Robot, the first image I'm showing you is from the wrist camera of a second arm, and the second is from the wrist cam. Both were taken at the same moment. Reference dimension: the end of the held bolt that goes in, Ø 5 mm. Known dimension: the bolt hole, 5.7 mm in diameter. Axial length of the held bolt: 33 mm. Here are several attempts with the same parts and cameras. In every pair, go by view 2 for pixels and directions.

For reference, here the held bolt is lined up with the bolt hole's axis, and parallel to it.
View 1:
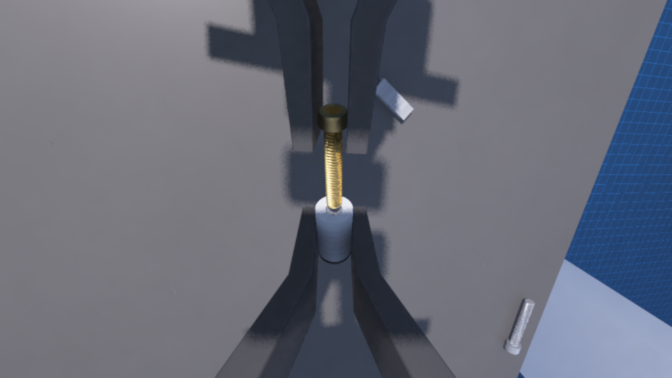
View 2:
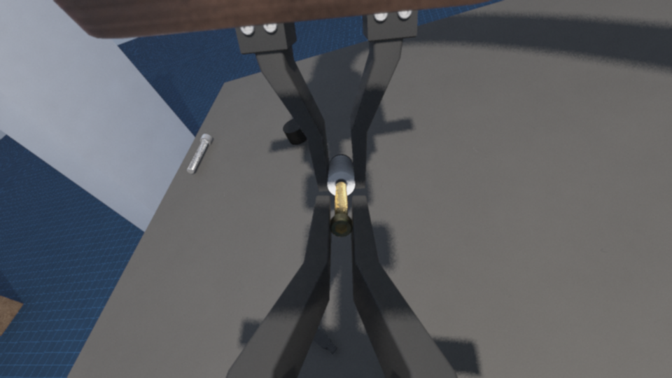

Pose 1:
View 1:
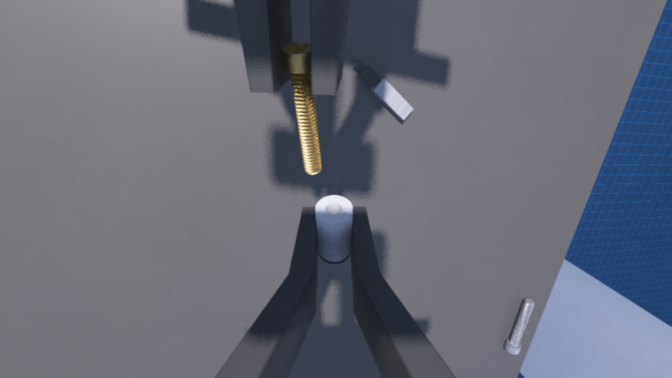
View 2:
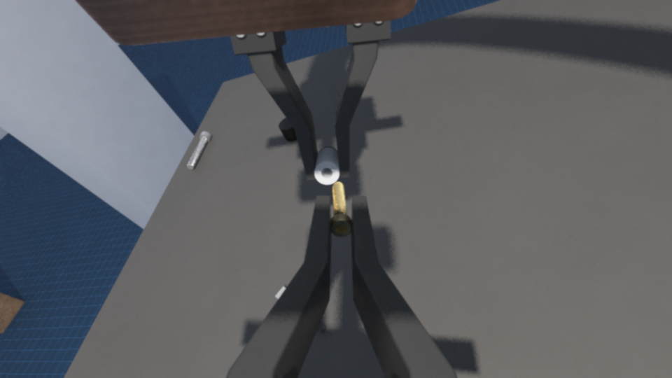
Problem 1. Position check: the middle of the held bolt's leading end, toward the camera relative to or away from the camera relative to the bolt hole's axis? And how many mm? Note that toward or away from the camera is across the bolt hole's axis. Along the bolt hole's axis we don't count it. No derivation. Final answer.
Toward, 1 mm

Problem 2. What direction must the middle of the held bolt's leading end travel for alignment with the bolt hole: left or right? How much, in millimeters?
Left, 6 mm

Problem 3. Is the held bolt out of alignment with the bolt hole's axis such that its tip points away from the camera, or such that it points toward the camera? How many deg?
0°
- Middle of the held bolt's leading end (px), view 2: (338,186)
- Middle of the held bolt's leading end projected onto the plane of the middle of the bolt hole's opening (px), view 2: (338,171)
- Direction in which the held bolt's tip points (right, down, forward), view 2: [-0.03, -0.44, 0.90]
